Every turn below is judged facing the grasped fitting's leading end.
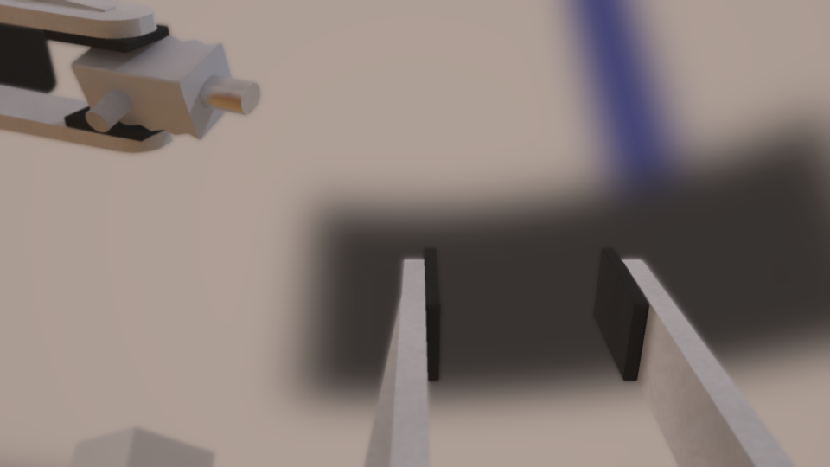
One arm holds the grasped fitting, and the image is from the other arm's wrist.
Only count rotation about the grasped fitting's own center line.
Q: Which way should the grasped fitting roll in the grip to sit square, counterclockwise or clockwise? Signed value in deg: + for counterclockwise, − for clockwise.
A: -16
